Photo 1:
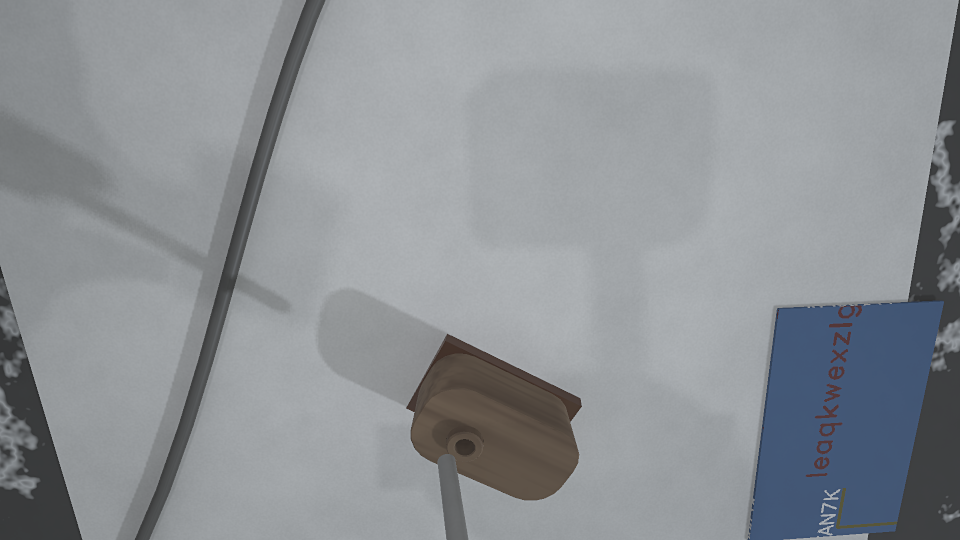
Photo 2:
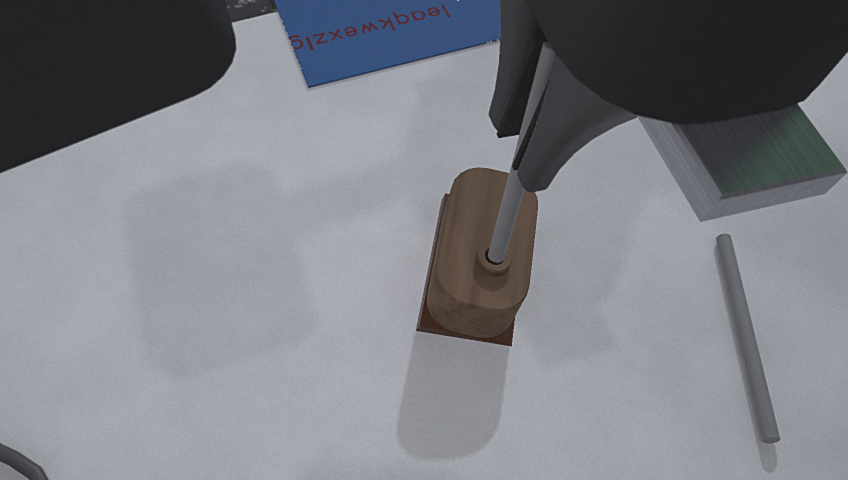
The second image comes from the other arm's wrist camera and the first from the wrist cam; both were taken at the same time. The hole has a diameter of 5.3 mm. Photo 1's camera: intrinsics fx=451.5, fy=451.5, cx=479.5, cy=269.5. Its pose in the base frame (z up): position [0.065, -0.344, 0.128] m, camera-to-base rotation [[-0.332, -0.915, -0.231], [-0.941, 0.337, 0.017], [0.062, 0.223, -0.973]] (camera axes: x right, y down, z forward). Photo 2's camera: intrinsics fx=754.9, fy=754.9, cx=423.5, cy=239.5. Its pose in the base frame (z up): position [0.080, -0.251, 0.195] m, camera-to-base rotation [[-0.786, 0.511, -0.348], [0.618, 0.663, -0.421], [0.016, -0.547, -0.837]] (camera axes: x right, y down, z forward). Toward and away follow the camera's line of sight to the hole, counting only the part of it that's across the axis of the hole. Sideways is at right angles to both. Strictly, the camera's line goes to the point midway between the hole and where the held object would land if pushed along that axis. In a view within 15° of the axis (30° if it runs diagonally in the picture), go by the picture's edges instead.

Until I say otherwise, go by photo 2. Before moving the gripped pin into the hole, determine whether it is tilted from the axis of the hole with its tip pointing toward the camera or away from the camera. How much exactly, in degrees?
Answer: 8° toward

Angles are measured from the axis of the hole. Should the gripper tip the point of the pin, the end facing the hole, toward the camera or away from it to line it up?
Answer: Away from it

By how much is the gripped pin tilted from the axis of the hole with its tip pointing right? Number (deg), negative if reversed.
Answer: 6

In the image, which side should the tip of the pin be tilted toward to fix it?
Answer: Left

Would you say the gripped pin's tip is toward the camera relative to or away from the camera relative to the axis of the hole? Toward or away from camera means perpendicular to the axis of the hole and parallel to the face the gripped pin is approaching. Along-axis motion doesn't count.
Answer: Toward

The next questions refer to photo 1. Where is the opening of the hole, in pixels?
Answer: (464, 448)

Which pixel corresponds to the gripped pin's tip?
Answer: (446, 460)

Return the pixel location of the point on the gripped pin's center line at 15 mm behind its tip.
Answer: (453, 511)

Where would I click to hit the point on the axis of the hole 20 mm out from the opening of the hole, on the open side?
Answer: (461, 511)

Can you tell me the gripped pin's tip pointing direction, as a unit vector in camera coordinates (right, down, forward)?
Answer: [-0.17, -0.35, 0.92]

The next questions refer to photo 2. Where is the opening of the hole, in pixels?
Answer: (495, 256)

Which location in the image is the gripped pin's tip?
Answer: (496, 256)

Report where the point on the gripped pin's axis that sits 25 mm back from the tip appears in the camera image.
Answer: (515, 187)

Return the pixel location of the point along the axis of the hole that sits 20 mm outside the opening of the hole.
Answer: (512, 215)

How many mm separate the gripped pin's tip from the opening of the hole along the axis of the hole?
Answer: 8 mm

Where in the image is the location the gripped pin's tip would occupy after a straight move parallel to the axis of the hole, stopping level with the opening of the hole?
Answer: (489, 271)

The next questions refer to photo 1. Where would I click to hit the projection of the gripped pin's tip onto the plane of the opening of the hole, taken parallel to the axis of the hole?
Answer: (448, 437)
